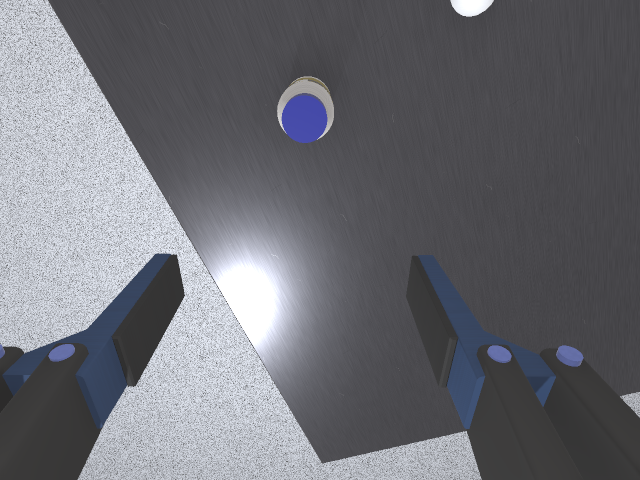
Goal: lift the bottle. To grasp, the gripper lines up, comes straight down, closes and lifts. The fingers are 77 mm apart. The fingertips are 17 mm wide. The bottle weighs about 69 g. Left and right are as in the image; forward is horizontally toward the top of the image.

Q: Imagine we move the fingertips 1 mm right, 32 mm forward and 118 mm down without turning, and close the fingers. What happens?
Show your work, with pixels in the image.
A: Open fingertips: (241, 119) and (372, 121)
Their height above the table: 104 mm
Way in: clear.
Between the pads: nothing. They close 9 mm short of it.
Answer: The fingers miss it, and close on air.
